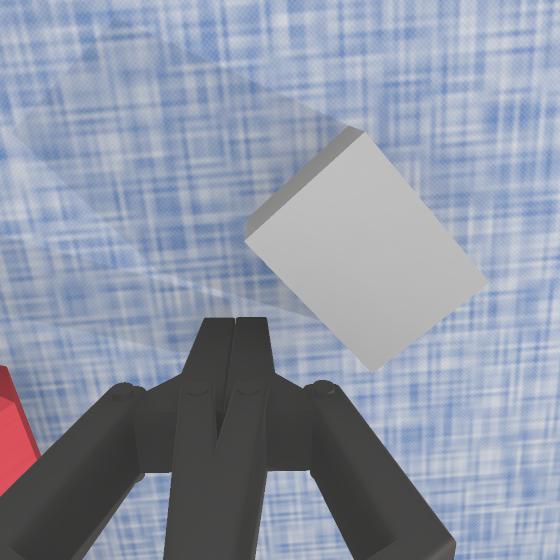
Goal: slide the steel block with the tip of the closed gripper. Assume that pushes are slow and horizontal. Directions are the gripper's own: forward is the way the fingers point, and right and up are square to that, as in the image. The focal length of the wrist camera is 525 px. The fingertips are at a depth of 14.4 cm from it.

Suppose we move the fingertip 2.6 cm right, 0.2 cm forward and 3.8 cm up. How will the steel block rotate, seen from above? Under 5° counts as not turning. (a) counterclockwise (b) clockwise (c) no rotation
b

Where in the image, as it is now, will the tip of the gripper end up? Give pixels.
(334, 204)

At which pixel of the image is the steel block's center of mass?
(360, 247)

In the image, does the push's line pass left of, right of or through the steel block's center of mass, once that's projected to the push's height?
Left of it
